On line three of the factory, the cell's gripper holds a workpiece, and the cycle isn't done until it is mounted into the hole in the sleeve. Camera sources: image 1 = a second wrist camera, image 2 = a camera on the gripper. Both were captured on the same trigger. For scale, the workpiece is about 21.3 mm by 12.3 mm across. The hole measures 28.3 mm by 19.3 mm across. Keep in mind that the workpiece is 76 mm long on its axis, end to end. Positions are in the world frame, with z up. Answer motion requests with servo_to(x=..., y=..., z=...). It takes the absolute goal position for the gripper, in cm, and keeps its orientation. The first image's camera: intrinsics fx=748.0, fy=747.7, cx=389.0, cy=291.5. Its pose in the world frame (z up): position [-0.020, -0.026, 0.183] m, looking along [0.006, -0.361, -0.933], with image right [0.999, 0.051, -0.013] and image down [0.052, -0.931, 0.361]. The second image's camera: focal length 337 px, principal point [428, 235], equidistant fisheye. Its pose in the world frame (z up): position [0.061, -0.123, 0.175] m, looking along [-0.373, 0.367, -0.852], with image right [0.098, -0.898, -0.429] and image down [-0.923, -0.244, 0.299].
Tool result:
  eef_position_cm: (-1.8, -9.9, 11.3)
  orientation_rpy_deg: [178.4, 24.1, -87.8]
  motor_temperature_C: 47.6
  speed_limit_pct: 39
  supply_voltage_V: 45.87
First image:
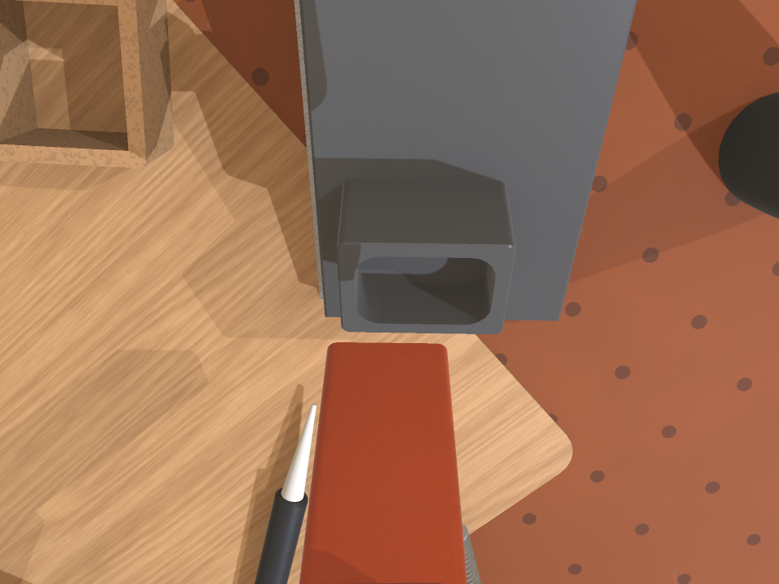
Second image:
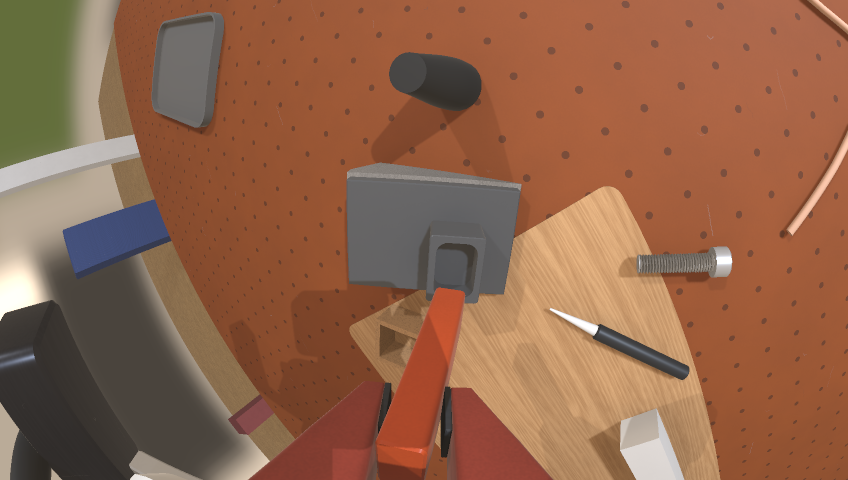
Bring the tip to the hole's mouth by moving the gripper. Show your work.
Now at (-1.8, -9.9, 11.3)
Move by (0.7, 0.6, -2.2)
x: -1.8 + 0.7 = -1.1
y: -9.9 + 0.6 = -9.3
z: 11.3 - 2.2 = 9.1
Final answer: servo_to(x=-1.1, y=-9.3, z=9.1)

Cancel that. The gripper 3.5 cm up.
servo_to(x=-1.8, y=-9.9, z=14.8)
